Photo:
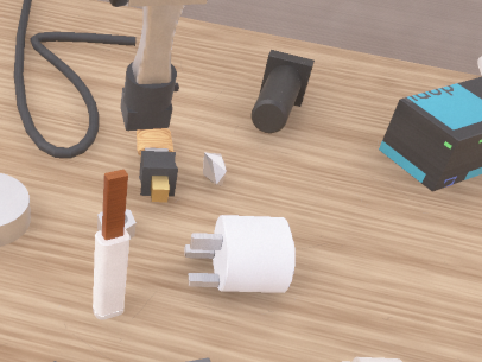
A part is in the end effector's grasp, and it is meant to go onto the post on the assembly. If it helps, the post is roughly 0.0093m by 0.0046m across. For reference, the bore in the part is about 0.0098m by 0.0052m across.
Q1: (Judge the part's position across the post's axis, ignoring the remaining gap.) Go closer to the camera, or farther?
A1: Closer.

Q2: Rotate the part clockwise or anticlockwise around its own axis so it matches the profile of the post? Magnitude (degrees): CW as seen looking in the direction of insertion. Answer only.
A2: anticlockwise, 13°

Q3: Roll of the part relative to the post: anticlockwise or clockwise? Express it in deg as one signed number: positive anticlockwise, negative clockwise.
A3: -13

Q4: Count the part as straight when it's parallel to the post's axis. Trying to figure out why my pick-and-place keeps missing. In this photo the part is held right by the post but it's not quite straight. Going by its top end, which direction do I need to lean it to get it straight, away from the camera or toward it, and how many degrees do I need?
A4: Away from the camera, 16°

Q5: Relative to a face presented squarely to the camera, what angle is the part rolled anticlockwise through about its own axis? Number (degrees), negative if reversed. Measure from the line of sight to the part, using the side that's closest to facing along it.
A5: 18

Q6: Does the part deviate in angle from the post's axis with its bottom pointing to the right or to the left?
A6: left

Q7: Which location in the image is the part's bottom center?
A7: (144, 117)

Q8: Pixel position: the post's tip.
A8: (116, 174)

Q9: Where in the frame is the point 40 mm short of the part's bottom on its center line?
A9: (158, 32)

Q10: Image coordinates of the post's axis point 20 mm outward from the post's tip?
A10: (118, 131)

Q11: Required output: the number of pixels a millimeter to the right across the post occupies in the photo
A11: 2.4

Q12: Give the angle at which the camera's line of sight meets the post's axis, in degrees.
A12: 54°

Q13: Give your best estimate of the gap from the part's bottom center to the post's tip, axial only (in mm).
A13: 24 mm

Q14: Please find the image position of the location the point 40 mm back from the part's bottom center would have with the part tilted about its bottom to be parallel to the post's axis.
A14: (154, 13)

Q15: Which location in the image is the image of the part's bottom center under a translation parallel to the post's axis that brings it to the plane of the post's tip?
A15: (139, 167)
